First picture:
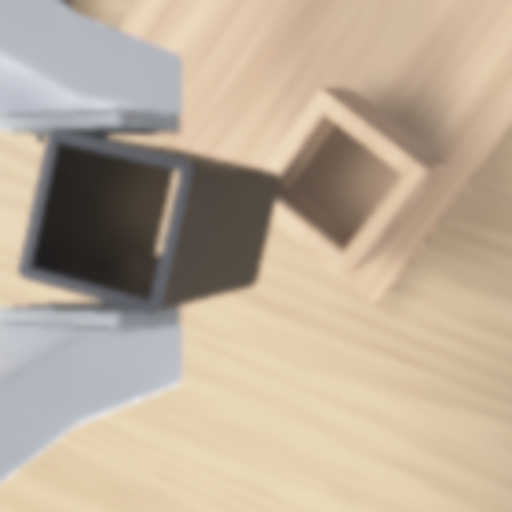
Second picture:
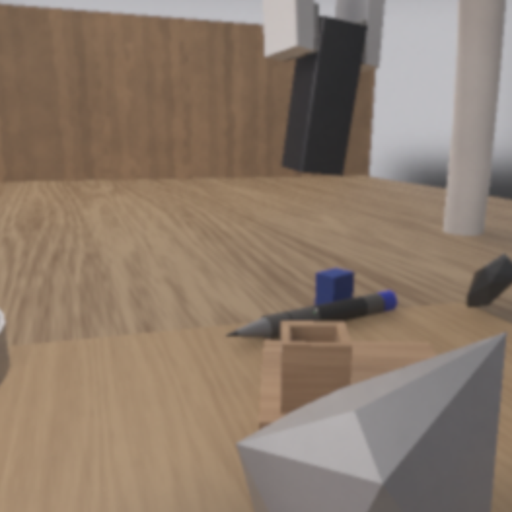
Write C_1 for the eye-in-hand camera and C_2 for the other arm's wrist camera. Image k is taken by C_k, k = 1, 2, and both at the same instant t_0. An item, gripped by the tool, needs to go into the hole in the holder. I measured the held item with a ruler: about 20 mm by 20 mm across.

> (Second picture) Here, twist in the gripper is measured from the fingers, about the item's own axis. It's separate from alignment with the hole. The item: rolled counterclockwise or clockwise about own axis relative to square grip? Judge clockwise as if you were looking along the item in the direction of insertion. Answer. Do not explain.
Clockwise
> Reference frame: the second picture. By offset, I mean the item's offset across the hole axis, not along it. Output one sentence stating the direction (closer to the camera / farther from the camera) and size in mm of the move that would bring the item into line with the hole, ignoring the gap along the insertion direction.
Move it 2.5 mm closer to the camera.
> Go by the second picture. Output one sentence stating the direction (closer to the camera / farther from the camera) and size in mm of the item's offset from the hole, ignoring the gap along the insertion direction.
The item is 2.5 mm farther from the camera.
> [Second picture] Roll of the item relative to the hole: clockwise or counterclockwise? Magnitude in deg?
Counterclockwise, 24°
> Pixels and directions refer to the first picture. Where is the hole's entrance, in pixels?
[333, 182]
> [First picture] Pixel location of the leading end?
[212, 217]
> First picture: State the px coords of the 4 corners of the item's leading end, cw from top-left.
[171, 147], [282, 173], [255, 289], [145, 260]
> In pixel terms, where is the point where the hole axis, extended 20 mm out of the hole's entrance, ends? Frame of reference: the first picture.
[311, 189]
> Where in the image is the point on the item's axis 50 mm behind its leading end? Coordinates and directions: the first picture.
[119, 220]
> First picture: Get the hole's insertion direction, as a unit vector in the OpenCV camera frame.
[0.37, -0.10, 0.92]
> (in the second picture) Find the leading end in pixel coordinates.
[311, 171]
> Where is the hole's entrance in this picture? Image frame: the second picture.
[315, 332]
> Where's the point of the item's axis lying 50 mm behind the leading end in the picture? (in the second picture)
[331, 41]
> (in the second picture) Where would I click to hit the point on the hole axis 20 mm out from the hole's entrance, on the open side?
[316, 289]
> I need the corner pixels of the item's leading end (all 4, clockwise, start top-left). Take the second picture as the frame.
[279, 166], [321, 170], [344, 177], [300, 172]
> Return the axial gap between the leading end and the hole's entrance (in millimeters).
70.1 mm
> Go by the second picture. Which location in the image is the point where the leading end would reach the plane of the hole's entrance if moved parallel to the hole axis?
[306, 330]
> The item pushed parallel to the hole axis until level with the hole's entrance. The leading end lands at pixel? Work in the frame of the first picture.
[314, 188]
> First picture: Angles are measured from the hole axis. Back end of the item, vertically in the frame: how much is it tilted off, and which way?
5°, up
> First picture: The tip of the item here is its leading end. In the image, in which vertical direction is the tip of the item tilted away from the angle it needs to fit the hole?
Down
